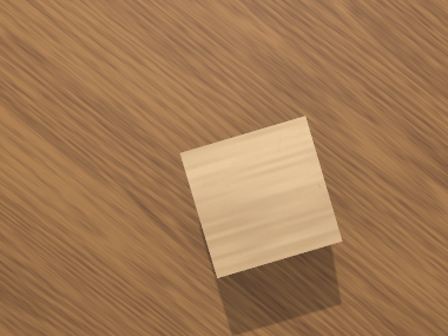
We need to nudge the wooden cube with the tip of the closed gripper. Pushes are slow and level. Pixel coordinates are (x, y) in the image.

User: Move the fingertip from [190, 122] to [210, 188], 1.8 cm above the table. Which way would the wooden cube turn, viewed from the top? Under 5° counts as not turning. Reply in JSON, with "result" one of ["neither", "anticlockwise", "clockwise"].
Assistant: {"result": "anticlockwise"}
